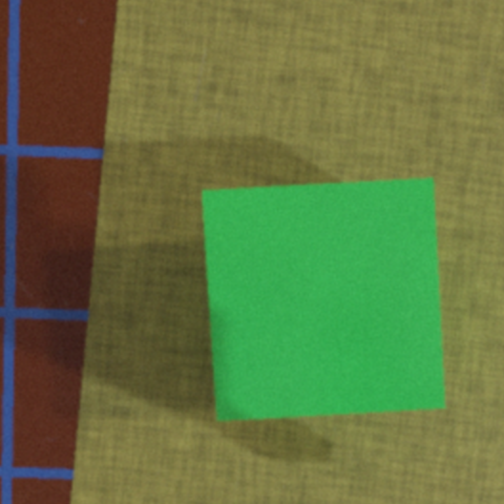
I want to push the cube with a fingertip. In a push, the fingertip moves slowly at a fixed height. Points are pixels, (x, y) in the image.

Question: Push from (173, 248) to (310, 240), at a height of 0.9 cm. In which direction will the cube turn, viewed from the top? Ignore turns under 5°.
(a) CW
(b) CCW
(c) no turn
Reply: a

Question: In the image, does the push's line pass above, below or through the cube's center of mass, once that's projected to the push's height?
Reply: Above it

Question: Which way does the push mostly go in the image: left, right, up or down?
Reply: right
